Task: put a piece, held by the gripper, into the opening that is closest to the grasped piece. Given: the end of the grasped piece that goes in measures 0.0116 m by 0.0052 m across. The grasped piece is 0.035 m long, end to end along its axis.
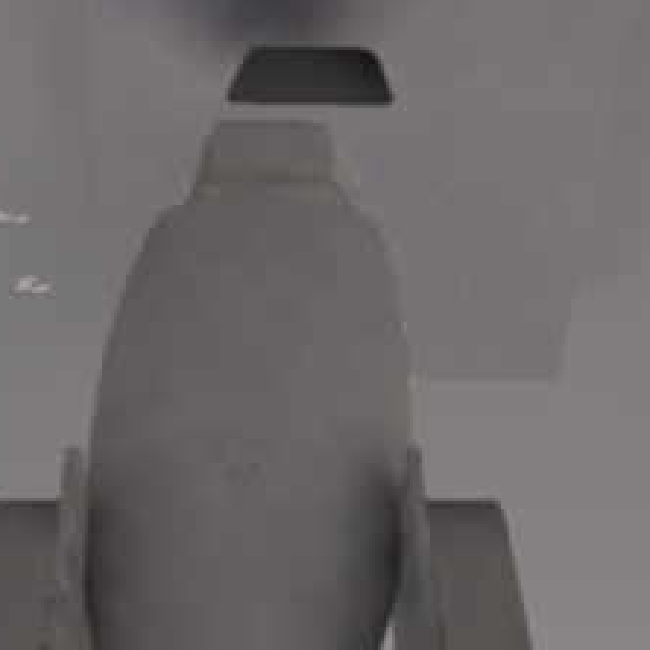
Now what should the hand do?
Tilt the piece's back end 3° right and 9° to the near side, pivoting on its tip. Twist it 4° clockwise, as seen from its back end. Shift the piece 2.6 mm right. Then slide it straight in.
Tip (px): (273, 139)
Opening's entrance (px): (310, 76)
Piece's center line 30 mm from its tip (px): (238, 587)
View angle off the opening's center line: 43°
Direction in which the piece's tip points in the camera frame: [0.08, -0.73, 0.68]
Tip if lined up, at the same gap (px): (311, 135)
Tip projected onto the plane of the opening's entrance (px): (274, 81)
